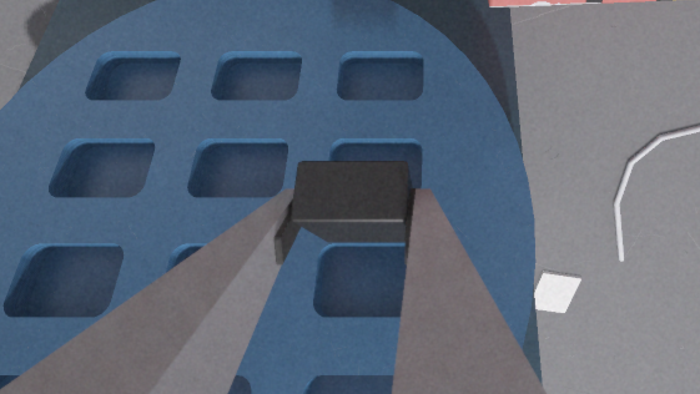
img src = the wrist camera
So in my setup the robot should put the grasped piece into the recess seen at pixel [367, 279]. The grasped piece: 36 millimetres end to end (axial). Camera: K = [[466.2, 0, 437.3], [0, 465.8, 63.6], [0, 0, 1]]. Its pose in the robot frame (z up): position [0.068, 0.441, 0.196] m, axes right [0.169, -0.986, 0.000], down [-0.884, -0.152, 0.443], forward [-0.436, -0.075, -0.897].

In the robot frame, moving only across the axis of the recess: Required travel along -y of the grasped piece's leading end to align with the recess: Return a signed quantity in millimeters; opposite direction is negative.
-1
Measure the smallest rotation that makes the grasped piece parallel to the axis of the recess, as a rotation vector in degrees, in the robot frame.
[0, 0, 0]
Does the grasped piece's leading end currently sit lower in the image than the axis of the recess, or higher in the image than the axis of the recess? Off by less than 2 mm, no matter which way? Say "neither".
higher
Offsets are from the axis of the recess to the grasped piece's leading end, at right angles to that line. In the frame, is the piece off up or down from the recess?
up
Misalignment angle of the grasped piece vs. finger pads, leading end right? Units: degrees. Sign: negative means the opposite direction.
0
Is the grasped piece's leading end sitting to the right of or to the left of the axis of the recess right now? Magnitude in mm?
3 mm right
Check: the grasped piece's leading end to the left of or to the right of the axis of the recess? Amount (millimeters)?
3 mm right
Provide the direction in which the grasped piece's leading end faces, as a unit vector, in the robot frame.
[-0.80, -0.14, -0.59]
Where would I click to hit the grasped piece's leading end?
(371, 218)
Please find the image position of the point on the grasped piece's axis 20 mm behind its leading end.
(361, 204)
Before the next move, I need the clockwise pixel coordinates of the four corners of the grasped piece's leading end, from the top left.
(331, 195), (415, 195), (414, 242), (326, 242)
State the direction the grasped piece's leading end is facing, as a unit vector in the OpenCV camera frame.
[0.00, 0.46, 0.89]
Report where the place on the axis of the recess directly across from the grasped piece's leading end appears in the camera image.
(358, 275)
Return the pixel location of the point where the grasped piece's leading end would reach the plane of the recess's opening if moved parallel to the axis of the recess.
(379, 228)
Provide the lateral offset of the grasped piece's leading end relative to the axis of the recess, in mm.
15
